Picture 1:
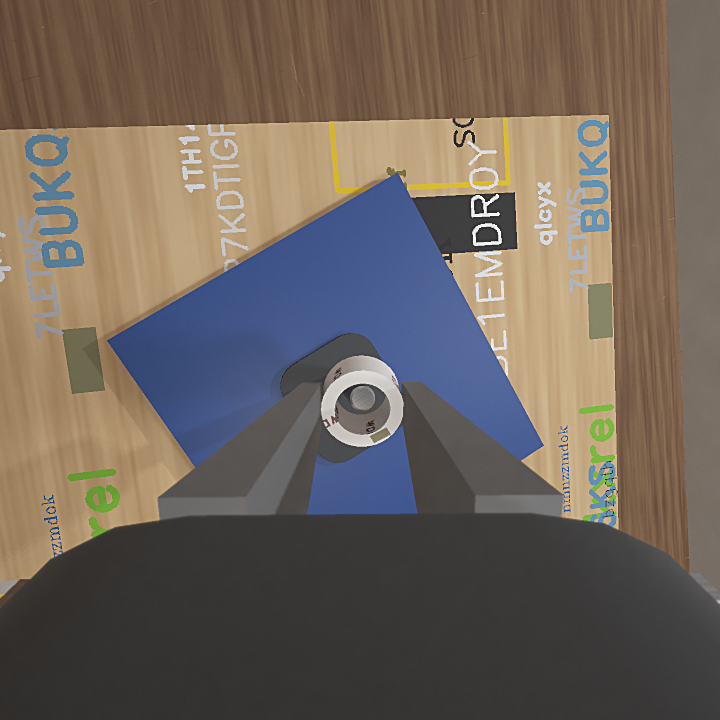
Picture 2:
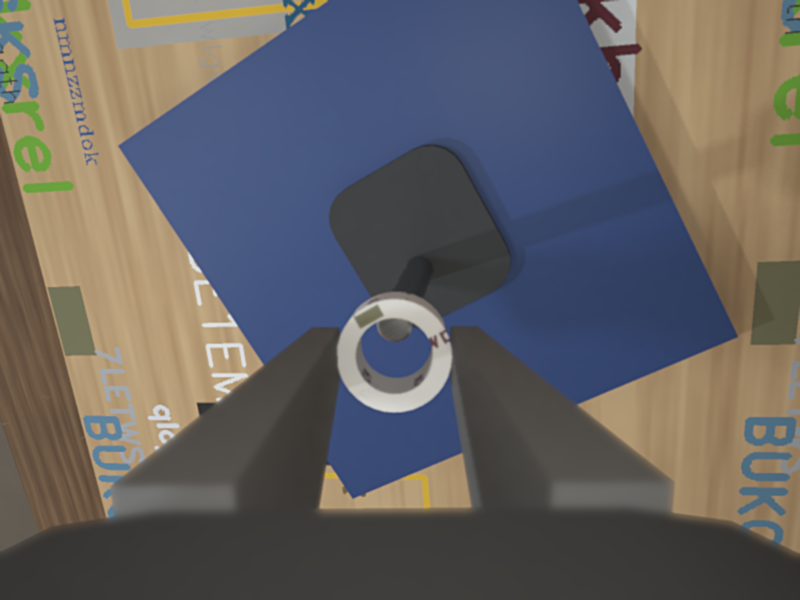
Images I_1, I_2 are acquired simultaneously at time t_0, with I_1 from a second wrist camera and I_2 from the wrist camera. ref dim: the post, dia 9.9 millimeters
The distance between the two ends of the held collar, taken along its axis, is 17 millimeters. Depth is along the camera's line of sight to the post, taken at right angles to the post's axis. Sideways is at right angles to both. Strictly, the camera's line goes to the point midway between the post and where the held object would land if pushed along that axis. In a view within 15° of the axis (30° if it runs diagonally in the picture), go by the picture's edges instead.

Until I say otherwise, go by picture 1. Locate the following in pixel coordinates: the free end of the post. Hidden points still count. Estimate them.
(362, 398)

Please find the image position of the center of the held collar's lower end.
(361, 391)

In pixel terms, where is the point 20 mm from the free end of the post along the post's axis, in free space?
(372, 409)

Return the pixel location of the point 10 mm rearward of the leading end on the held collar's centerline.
(361, 401)

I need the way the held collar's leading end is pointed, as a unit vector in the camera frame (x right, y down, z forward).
[-0.04, -0.32, 0.95]

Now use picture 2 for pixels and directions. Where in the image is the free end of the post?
(393, 326)

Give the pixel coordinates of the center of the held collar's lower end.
(396, 343)

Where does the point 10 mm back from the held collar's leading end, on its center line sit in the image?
(395, 350)

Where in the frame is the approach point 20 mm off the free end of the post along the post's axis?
(380, 355)

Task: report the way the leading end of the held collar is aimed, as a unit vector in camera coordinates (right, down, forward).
[0.03, -0.12, 0.99]

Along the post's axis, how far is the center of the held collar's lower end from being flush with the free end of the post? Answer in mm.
4 mm

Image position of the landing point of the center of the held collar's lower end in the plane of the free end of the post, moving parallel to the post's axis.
(398, 338)

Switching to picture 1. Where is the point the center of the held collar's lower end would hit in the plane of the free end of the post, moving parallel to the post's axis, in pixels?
(359, 389)

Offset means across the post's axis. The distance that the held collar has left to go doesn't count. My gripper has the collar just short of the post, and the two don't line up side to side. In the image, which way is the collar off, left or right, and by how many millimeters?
Left, 1 mm

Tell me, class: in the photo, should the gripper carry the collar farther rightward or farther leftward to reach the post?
It should carry it farther rightward.

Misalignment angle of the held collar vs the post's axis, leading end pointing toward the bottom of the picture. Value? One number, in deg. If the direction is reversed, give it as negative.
-12

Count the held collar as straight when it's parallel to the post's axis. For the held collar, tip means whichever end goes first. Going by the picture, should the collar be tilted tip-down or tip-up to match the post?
tip-down

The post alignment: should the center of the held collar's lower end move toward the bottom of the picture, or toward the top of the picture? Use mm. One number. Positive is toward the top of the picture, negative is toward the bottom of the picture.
-4

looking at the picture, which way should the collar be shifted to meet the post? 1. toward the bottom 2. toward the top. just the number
1

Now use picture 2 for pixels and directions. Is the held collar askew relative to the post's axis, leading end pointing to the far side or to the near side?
far side

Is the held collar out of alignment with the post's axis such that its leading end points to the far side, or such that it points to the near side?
far side
